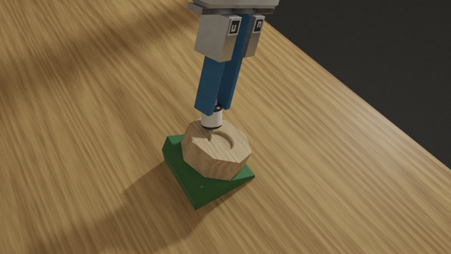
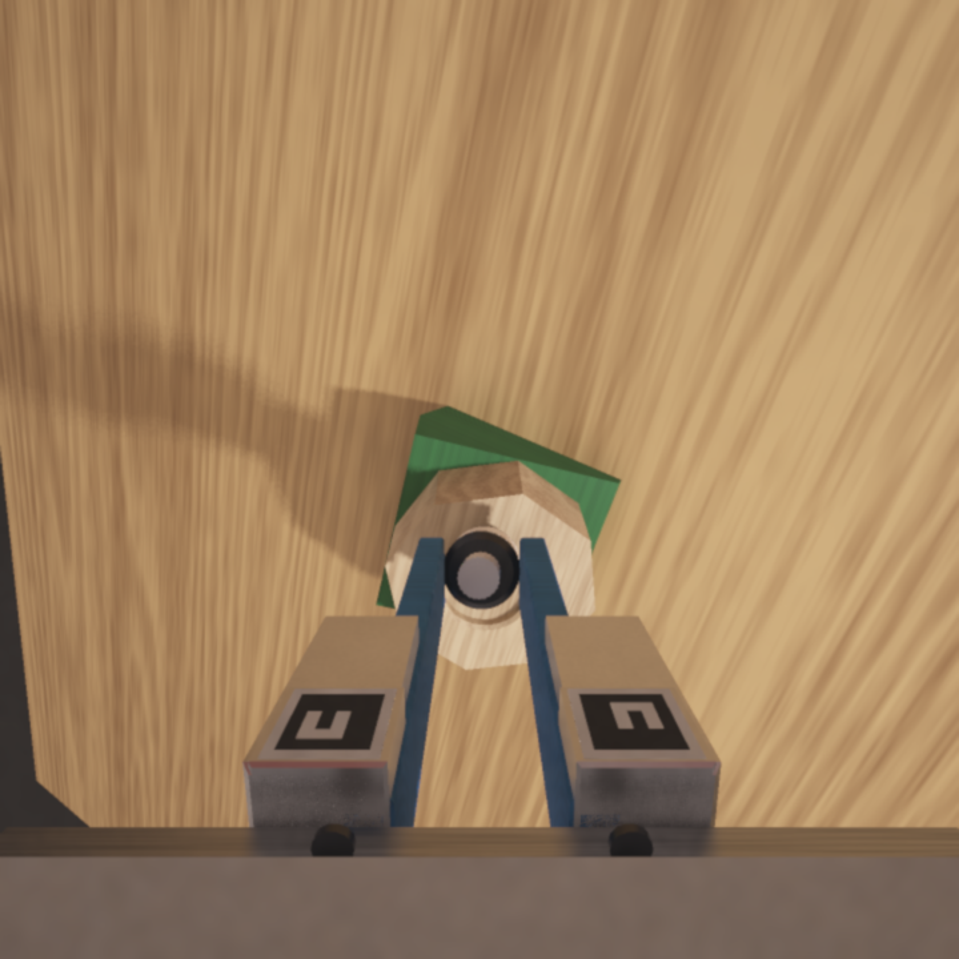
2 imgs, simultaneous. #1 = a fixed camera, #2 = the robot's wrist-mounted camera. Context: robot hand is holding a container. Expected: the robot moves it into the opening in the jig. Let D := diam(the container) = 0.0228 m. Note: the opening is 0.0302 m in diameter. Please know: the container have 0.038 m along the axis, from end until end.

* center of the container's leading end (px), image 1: (211, 126)
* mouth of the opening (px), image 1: (220, 139)
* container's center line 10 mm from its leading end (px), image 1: (211, 118)
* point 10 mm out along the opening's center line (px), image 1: (224, 133)
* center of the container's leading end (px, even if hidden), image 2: (484, 560)
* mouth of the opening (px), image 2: (485, 593)
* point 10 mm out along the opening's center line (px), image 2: (485, 610)
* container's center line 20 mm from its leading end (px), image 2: (481, 568)
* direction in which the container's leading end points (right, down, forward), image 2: [0.05, 0.01, 1.00]
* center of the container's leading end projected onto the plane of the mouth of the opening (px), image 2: (484, 551)
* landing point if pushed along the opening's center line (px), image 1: (209, 130)

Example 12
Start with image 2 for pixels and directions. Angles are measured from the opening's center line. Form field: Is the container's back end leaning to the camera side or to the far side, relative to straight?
The back end leans 25.5° to the camera side.

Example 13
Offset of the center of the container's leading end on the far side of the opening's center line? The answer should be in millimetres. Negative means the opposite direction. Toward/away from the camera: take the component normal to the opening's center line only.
-17.1

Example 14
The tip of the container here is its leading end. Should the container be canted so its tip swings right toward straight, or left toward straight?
Left

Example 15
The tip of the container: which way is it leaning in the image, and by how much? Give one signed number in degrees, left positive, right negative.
-2.8°

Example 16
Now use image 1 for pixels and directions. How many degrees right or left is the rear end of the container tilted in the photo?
24.1° left.
